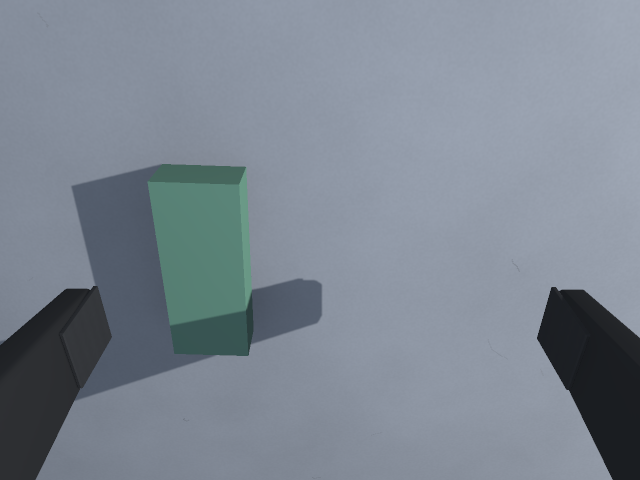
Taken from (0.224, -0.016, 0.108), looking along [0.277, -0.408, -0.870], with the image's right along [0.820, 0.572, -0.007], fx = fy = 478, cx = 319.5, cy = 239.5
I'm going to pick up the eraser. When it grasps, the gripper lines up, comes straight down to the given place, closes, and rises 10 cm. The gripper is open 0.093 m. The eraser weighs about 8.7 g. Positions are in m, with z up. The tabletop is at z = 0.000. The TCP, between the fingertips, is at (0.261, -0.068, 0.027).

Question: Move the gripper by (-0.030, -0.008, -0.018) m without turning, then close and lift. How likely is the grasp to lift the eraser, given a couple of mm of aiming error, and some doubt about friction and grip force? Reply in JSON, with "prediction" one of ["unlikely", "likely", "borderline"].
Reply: {"prediction": "borderline"}

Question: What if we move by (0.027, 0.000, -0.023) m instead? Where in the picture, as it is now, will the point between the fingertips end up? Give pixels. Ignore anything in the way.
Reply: (405, 304)
